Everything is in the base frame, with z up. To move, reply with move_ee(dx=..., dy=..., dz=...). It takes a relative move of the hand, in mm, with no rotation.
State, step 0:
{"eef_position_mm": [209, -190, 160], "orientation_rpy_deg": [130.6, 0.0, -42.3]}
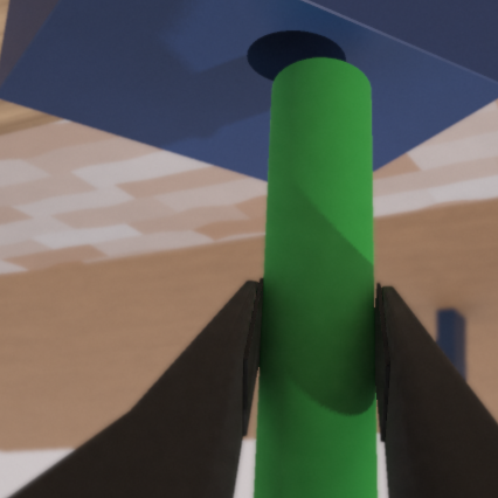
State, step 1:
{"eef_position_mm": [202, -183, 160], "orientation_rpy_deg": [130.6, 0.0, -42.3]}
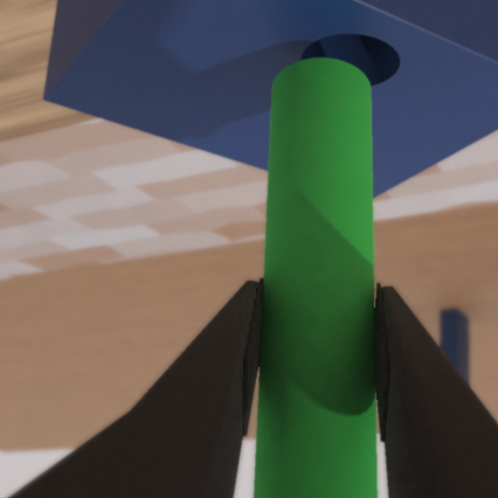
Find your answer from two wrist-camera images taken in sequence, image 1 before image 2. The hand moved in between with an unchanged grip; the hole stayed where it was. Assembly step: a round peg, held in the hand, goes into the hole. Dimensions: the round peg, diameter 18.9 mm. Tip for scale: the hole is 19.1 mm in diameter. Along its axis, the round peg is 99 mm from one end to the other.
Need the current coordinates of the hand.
[202, -183, 160]

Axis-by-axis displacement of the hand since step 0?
[-7, 7, 0]

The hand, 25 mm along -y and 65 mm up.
move_ee(dx=0, dy=-25, dz=65)
